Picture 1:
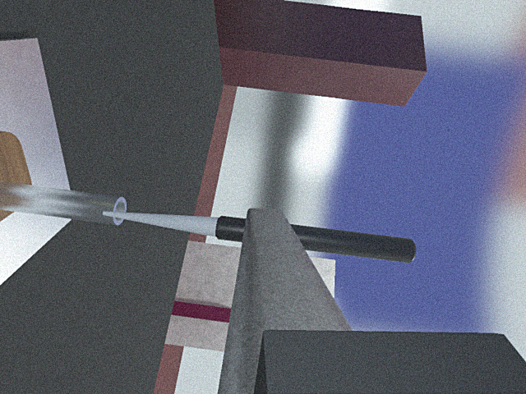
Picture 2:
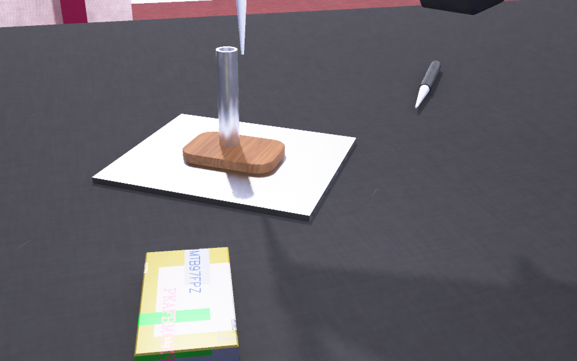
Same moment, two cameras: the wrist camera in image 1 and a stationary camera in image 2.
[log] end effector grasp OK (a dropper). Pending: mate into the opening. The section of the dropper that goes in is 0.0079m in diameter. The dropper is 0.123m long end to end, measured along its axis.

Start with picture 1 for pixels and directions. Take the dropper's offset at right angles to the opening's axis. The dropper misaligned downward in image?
Yes

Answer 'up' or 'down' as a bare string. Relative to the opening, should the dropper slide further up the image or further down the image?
up

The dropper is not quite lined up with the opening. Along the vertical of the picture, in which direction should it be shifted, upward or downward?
Upward

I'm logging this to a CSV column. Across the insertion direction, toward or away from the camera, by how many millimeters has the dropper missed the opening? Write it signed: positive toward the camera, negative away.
14

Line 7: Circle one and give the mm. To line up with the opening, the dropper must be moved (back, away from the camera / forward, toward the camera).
Back, away from the camera, 14 mm

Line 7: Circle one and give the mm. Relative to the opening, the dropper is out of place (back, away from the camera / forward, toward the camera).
Forward, toward the camera, 14 mm
